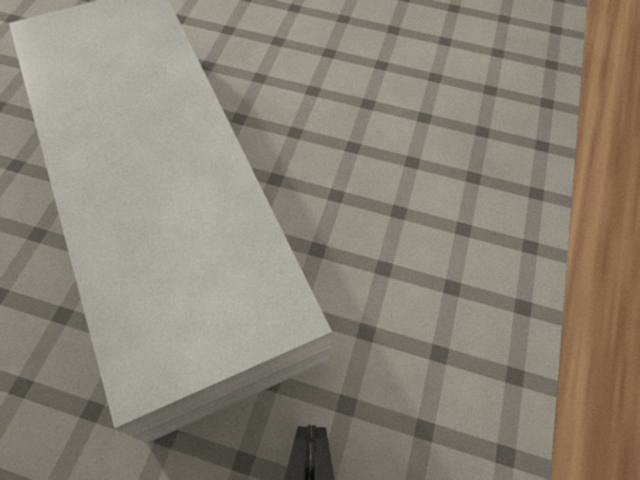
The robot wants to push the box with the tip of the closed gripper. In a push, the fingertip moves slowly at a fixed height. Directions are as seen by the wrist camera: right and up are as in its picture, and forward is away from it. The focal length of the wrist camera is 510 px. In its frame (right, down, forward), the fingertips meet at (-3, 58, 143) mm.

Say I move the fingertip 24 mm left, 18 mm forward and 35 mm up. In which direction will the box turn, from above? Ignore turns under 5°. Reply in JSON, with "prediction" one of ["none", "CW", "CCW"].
{"prediction": "none"}
